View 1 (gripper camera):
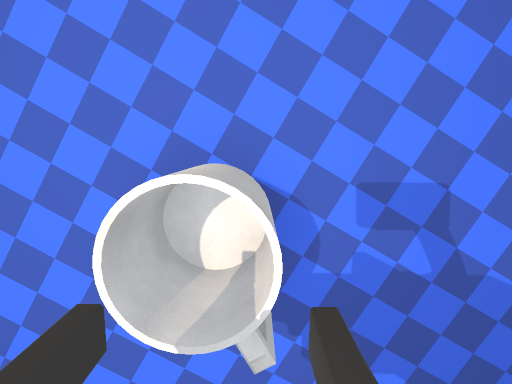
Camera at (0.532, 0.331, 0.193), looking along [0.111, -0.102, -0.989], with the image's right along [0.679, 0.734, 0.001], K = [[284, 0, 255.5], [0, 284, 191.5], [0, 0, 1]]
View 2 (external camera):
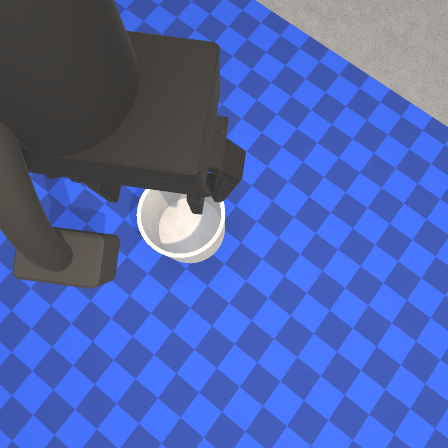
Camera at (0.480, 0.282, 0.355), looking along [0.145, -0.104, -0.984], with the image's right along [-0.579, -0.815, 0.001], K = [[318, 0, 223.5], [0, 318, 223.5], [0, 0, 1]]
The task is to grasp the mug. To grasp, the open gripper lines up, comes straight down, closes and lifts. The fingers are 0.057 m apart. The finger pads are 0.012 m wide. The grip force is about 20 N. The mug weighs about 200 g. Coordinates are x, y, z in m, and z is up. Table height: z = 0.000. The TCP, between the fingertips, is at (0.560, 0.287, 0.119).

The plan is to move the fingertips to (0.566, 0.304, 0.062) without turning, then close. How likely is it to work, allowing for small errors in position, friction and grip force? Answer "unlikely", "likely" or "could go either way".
likely

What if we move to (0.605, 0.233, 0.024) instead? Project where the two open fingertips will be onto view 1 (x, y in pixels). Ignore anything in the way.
(176, 334) and (264, 335)

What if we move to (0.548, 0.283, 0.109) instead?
(85, 289) and (266, 292)

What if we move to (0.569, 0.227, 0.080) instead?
(73, 371) and (203, 372)

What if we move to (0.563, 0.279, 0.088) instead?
(138, 296) and (284, 298)
